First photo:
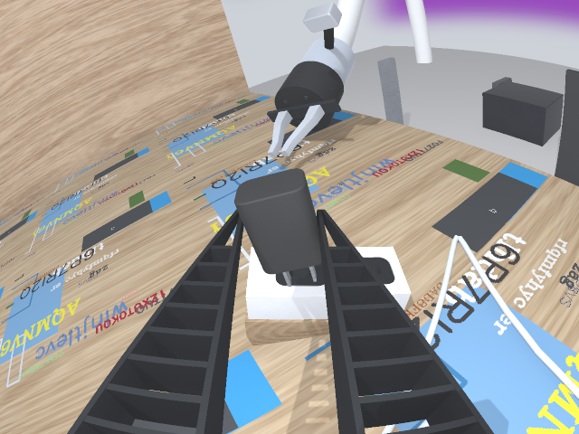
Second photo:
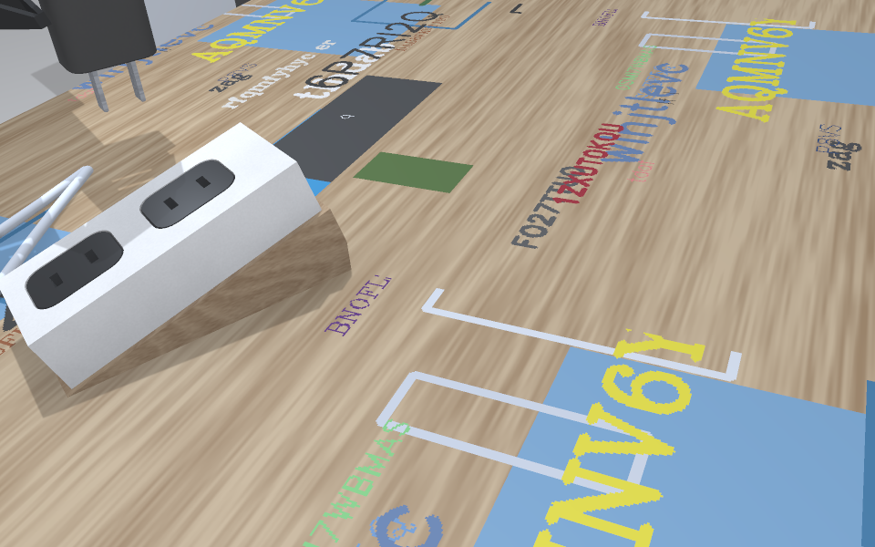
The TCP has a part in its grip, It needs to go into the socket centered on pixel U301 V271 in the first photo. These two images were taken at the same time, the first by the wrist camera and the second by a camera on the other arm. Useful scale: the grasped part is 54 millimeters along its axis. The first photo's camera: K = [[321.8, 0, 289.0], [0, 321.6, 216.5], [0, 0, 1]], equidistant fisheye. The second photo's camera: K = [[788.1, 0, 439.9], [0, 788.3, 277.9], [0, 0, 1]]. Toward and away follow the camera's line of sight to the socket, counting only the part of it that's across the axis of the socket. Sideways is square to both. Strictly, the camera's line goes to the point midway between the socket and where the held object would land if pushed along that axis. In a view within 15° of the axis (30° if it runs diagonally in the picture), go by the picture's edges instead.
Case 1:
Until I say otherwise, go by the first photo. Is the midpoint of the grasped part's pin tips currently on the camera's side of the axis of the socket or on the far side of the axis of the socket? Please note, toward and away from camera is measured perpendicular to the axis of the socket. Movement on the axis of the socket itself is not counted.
Camera's side
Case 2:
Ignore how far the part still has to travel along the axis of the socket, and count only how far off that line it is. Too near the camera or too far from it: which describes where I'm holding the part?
Too near the camera.
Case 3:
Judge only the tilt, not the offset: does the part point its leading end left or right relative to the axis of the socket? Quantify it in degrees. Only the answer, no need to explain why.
Right, 16°
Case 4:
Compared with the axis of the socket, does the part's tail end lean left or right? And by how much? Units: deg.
Left, 16°
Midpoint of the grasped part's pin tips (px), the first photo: [302, 280]
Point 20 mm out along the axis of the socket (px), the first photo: [302, 246]
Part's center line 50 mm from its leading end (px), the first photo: [272, 194]
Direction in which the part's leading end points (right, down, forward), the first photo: [0.26, 0.80, 0.54]
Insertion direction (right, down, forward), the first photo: [-0.02, 0.82, 0.57]
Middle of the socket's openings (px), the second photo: [187, 192]
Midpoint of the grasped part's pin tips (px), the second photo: [122, 104]
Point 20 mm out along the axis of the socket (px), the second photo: [155, 144]
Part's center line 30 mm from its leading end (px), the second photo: [96, 15]
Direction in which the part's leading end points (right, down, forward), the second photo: [0.05, 0.81, 0.58]
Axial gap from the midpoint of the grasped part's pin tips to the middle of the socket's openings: 23.9 mm
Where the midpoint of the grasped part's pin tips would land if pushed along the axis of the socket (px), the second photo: [159, 159]
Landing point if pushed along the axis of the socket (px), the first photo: [300, 310]
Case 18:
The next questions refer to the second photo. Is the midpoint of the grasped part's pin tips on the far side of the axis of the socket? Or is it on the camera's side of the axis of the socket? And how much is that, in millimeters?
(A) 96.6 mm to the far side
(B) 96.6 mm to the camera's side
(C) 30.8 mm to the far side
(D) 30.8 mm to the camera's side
C
